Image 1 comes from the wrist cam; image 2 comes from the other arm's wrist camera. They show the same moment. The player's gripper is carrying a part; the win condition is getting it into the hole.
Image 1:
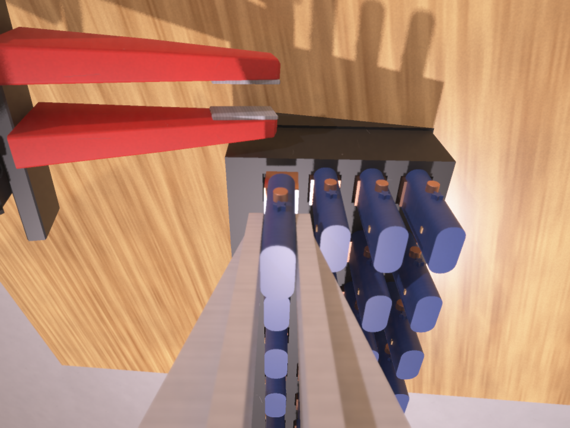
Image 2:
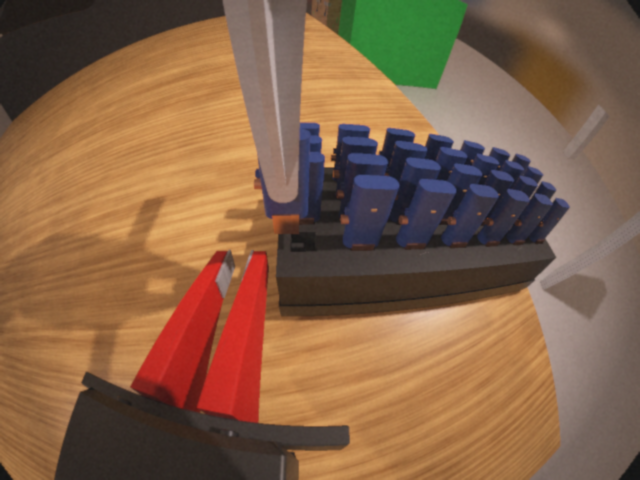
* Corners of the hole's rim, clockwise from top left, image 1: [262, 173], [295, 174], [294, 202], [262, 201]
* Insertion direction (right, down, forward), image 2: [-0.05, 0.65, 0.76]
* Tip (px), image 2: [287, 225]
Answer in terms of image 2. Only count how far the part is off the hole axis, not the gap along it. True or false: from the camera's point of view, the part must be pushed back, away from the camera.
False
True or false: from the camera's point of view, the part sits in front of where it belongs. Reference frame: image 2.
False
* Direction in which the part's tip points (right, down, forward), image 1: [0.01, -0.55, 0.83]
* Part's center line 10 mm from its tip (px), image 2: [286, 209]
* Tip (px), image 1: [282, 184]
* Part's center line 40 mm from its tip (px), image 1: [278, 260]
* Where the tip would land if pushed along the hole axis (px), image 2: [288, 239]
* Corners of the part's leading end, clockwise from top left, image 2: [276, 217], [298, 217], [298, 234], [275, 234]
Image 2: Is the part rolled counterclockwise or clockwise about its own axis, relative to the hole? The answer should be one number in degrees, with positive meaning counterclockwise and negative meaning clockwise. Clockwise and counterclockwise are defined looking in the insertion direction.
0
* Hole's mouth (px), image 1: [278, 188]
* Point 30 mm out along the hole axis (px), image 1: [277, 236]
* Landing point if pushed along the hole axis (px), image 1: [282, 170]
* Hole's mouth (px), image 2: [303, 241]
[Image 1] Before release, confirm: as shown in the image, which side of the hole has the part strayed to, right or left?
Right
